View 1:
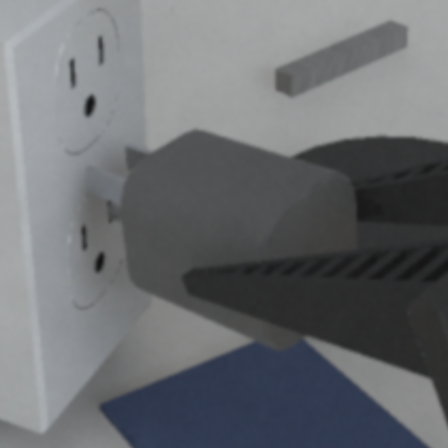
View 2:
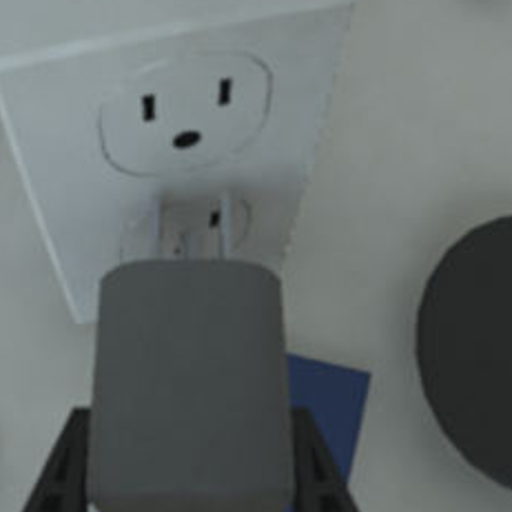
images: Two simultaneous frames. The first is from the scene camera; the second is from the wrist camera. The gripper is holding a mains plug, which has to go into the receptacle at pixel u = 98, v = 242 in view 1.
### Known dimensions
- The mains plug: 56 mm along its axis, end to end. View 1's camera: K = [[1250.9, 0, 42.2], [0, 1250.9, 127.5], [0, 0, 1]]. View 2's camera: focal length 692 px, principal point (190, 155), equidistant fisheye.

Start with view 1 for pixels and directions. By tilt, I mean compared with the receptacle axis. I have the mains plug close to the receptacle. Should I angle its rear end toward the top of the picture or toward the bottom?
Top
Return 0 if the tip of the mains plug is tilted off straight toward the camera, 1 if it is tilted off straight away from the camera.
1
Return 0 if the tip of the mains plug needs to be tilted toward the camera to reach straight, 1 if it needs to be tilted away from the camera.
0
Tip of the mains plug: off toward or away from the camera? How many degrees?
Away, 15°
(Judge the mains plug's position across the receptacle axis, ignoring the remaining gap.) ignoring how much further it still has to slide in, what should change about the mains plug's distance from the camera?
make it farther
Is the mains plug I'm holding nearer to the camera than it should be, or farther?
It's nearer than it should be.
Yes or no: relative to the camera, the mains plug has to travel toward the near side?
No
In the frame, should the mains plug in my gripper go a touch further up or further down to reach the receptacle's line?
down
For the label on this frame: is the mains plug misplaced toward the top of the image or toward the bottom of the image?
Top
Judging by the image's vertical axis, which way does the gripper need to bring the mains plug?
Down
